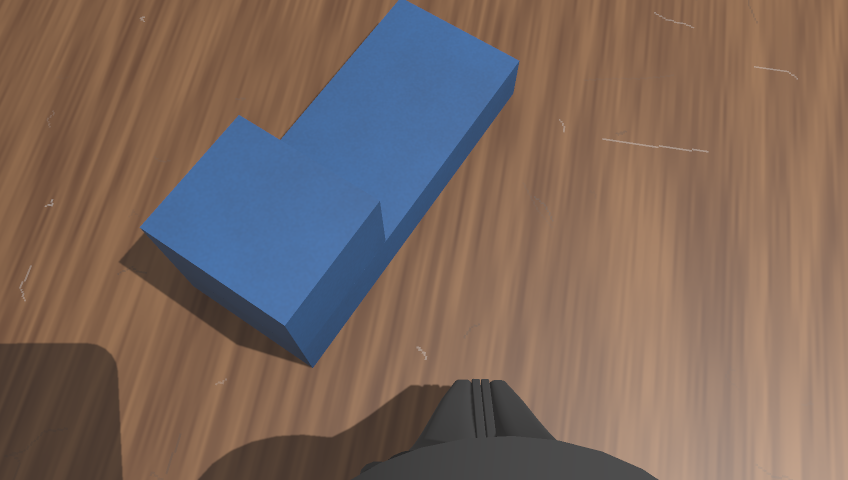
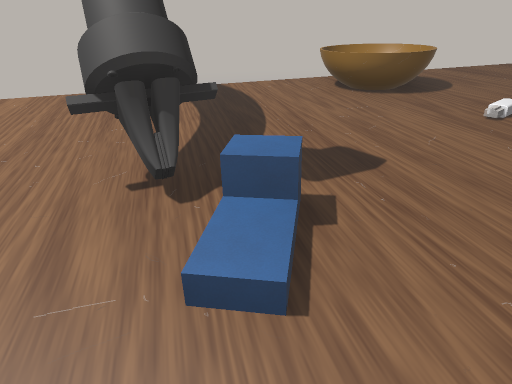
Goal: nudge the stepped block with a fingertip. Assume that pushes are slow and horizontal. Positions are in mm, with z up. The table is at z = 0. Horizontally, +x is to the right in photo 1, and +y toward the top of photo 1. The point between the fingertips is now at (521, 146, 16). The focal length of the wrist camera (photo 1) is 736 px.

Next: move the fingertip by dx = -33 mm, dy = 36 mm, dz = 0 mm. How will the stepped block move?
It slides, and turns clockwise by about 10° (seen from above).

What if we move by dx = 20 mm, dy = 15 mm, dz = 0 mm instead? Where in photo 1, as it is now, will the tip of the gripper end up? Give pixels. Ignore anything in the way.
(569, 342)

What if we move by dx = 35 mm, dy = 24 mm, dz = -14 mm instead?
(618, 319)

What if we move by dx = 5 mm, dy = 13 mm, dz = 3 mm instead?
(499, 346)
